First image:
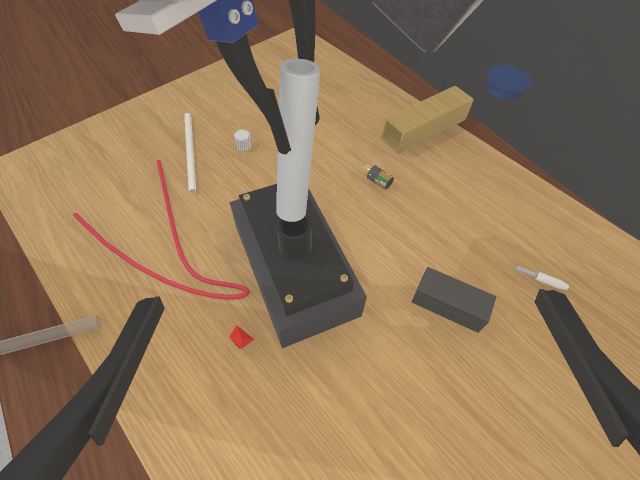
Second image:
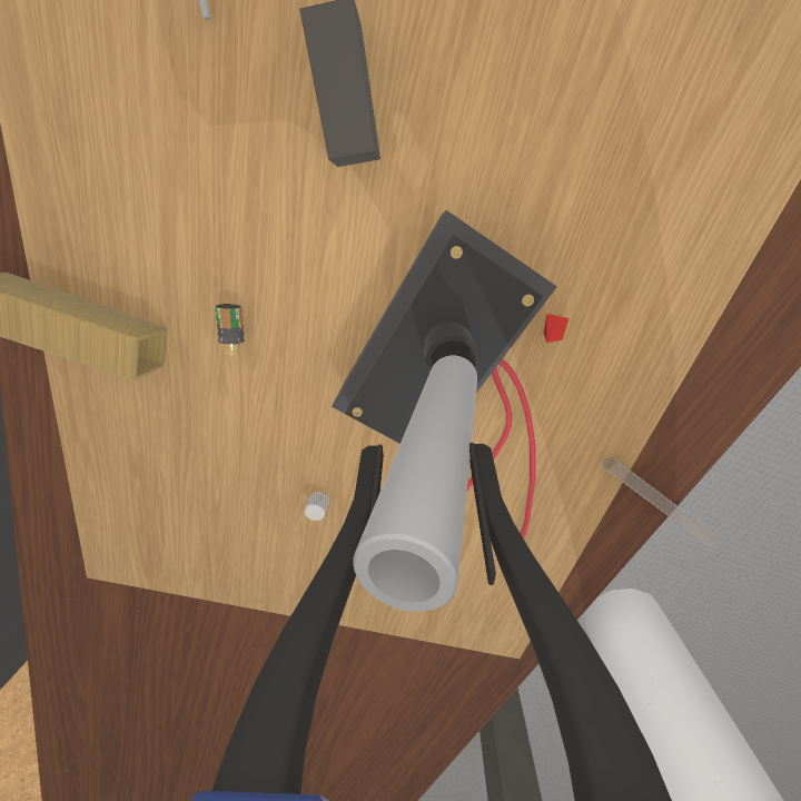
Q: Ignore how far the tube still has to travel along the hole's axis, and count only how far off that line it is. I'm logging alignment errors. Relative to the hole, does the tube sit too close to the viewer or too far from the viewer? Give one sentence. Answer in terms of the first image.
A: It sits too far from the viewer.
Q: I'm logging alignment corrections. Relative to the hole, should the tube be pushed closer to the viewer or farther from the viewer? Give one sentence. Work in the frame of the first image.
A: It should be pushed closer to the viewer.
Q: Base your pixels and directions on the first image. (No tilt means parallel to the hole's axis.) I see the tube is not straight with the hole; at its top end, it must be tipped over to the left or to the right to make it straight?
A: It must be tipped to the left.
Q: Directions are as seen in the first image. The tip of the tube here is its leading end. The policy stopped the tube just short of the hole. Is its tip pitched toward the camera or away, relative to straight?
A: Its tip is pitched toward the camera.
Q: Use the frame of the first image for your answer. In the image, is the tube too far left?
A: Yes
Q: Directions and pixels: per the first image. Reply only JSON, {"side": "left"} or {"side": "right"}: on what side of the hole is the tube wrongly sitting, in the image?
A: {"side": "left"}
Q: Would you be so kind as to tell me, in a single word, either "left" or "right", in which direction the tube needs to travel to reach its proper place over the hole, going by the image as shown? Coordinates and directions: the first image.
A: right
